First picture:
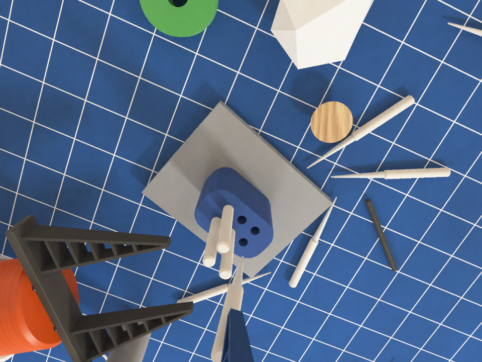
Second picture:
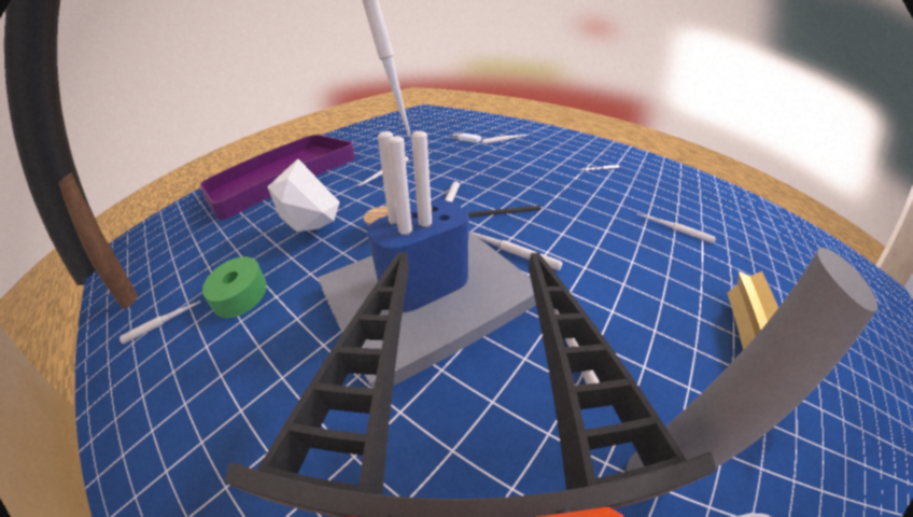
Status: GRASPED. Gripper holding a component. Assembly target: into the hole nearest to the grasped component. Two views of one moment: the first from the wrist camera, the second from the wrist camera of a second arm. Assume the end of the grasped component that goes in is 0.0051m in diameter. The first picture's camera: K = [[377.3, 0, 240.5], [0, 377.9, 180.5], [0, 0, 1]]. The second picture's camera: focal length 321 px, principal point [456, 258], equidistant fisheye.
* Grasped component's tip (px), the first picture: [242, 256]
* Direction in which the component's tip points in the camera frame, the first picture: [0.08, -0.16, 0.98]
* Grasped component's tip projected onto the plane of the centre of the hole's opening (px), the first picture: [244, 220]
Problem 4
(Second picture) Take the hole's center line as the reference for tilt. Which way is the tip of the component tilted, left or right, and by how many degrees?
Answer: Right, 12 degrees
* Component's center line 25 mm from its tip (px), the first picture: [238, 275]
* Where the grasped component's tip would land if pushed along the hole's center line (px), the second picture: [416, 213]
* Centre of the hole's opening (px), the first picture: [241, 220]
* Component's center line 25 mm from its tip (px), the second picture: [395, 87]
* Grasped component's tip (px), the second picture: [409, 136]
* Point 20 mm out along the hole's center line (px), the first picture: [241, 235]
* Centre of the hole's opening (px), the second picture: [414, 215]
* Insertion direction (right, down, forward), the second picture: [0.01, 0.79, 0.62]
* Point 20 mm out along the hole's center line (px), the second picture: [411, 181]
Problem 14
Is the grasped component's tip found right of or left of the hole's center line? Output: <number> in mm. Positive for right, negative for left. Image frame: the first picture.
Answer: 1.6
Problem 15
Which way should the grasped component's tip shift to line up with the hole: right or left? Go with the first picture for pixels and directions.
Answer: Left
